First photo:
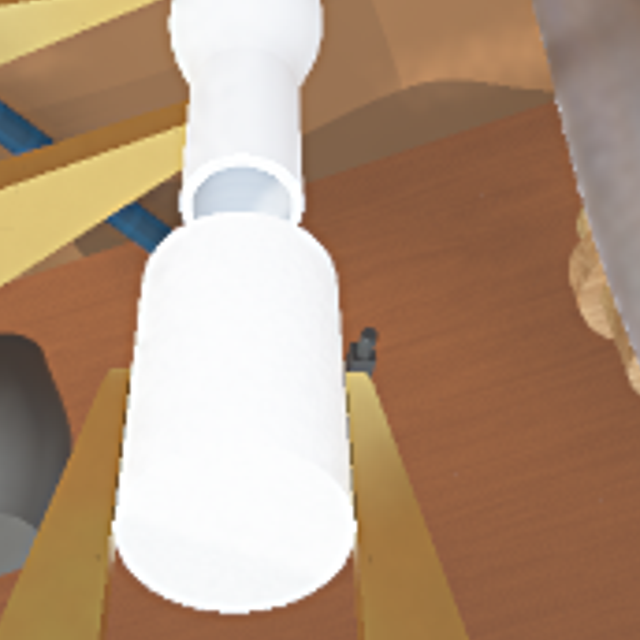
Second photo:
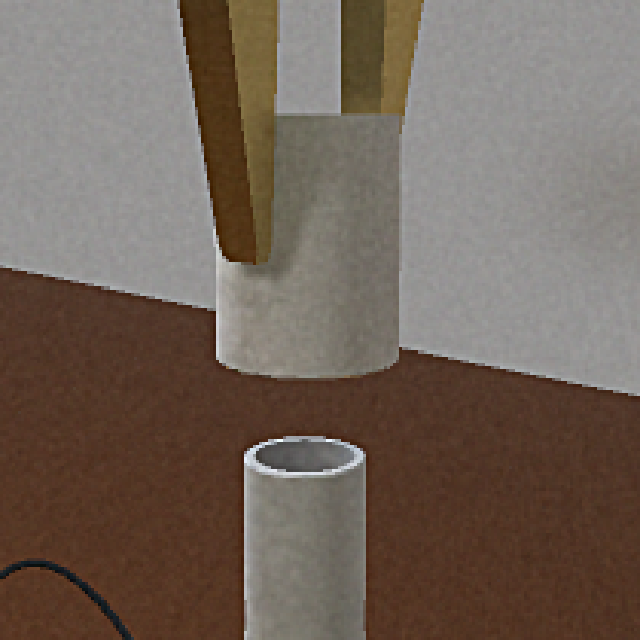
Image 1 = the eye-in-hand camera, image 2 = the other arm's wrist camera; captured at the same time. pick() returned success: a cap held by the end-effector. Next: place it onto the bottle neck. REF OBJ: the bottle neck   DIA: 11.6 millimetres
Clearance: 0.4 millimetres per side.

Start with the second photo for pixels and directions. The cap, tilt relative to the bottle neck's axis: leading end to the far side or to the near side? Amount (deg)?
0 degrees

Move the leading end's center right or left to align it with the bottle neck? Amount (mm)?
left, 0.3 mm
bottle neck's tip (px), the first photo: x=241, y=206
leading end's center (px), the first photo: x=240, y=286
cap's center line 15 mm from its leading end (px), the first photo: x=236, y=437
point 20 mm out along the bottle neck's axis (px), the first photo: x=237, y=384
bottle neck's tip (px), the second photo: x=304, y=455
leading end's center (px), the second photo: x=308, y=357
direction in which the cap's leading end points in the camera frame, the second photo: [0.00, 0.99, 0.12]
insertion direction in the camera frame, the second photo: [0.00, 0.99, 0.13]
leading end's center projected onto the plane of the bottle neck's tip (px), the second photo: x=308, y=455
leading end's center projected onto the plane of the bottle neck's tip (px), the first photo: x=241, y=209

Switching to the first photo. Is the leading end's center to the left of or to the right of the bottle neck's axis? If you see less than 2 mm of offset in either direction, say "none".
none
